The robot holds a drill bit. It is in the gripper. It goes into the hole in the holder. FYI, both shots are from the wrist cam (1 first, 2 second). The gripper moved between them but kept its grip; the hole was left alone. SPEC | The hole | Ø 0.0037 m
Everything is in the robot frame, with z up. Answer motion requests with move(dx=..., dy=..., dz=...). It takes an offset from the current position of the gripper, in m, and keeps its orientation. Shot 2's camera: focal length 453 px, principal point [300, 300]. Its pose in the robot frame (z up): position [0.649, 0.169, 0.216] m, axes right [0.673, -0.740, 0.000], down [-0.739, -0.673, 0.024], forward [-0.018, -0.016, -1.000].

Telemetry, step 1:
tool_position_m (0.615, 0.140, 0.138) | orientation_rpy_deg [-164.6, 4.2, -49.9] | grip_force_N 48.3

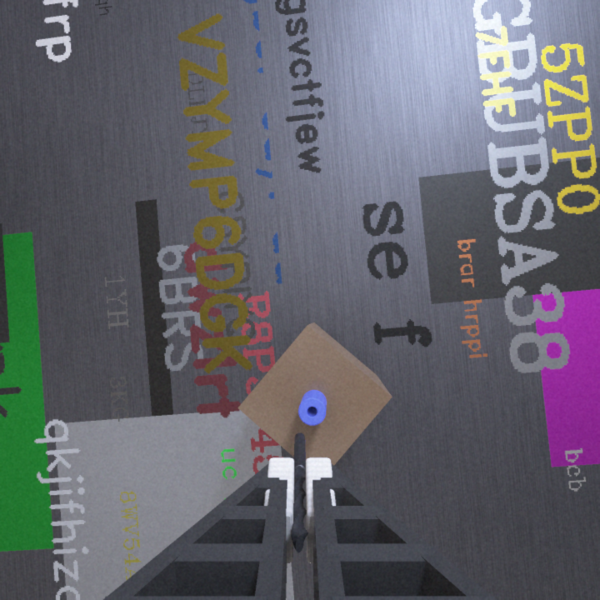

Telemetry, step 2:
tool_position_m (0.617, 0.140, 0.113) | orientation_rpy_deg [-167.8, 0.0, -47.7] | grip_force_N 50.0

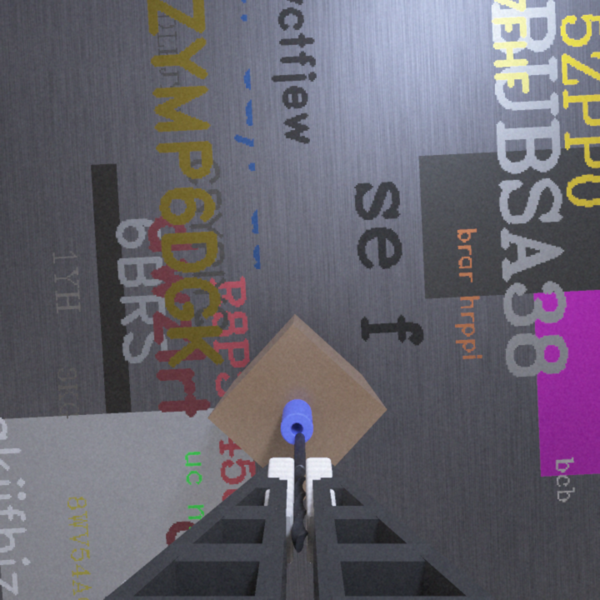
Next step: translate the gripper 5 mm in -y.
move(dx=0.000, dy=-0.005, dz=0.000)
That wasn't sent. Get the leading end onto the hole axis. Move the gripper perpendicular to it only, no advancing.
move(dx=0.001, dy=0.002, dz=0.000)
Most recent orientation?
[-167.8, 0.0, -47.7]
